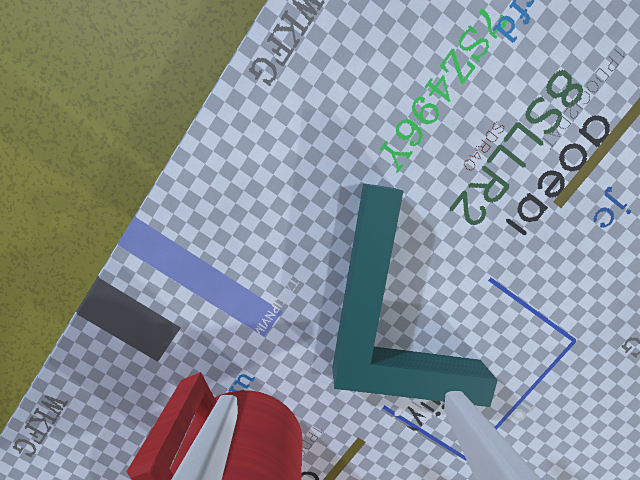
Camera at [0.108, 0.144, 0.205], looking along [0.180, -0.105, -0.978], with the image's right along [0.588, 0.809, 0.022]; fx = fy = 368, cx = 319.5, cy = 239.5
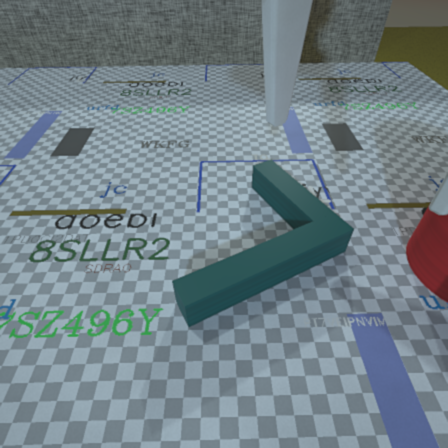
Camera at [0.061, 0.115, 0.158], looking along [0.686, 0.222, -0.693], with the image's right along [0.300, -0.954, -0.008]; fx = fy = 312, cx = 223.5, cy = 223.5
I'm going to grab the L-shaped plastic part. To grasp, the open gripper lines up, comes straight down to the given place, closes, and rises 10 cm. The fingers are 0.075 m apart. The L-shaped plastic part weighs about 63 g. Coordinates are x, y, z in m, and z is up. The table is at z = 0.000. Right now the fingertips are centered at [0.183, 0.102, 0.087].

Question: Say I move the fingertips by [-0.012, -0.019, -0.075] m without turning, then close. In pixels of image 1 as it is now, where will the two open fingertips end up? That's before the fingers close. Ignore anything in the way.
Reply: [222, 320] and [357, 319]

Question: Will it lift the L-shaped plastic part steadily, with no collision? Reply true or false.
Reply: false
